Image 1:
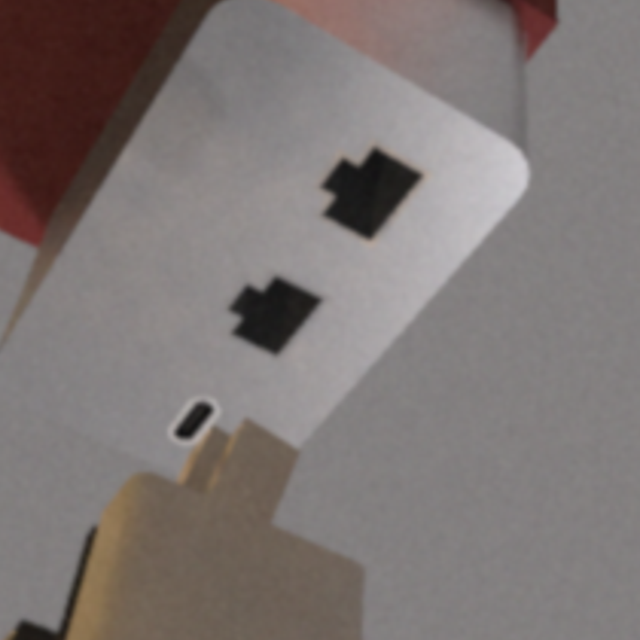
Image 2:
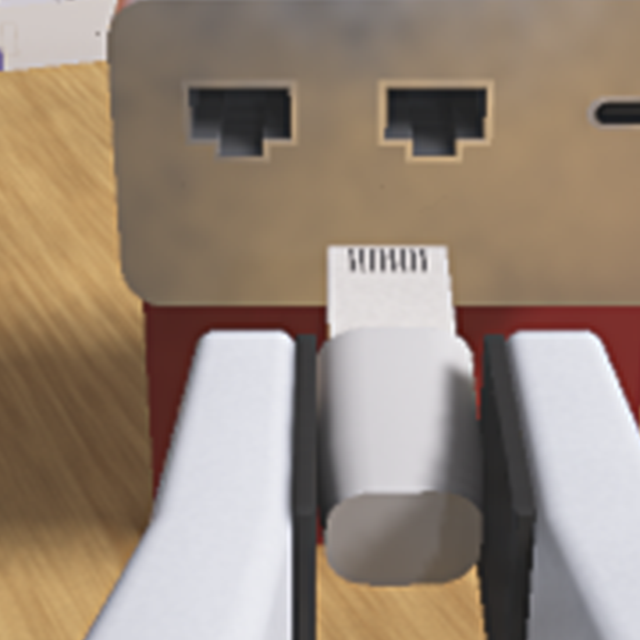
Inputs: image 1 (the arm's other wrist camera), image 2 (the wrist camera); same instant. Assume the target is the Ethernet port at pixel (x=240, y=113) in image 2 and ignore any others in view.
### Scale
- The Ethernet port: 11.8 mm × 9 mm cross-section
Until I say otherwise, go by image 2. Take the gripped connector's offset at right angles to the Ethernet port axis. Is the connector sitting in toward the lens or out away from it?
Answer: out
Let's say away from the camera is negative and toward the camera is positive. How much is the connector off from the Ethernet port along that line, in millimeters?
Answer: -2.6 mm
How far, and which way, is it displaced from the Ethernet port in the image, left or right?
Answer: 16.0 mm right
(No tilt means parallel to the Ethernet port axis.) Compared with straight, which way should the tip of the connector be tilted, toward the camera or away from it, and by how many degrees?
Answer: Away from the camera, 10°
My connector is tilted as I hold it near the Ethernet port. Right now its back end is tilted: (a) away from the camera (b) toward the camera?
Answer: a
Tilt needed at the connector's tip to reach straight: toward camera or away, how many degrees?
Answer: Away, 10°
